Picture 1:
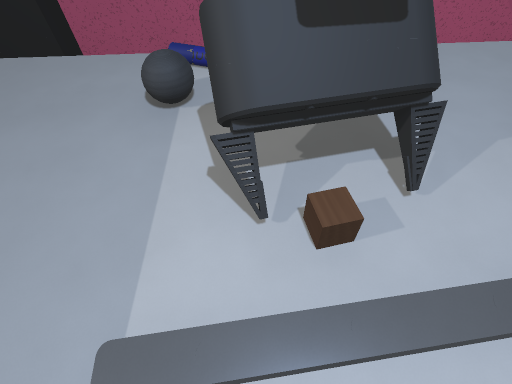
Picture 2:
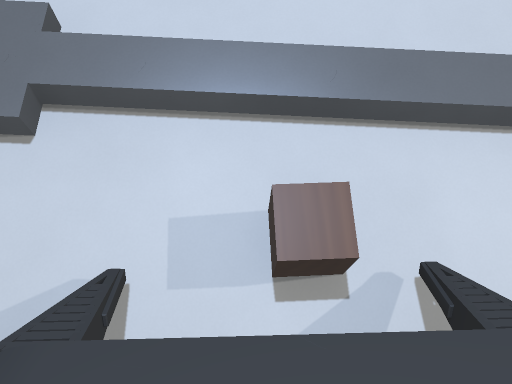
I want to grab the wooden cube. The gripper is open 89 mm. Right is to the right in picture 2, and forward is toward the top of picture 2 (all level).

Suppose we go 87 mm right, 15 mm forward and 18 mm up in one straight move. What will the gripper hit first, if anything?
The wooden cube
